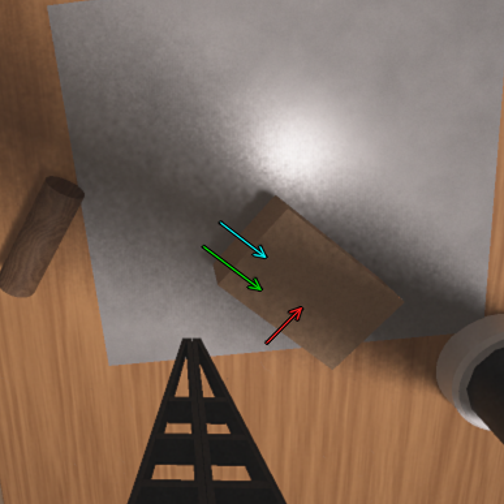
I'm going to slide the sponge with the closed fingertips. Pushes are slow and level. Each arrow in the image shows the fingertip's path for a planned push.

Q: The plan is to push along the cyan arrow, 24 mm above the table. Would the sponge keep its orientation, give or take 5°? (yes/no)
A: yes
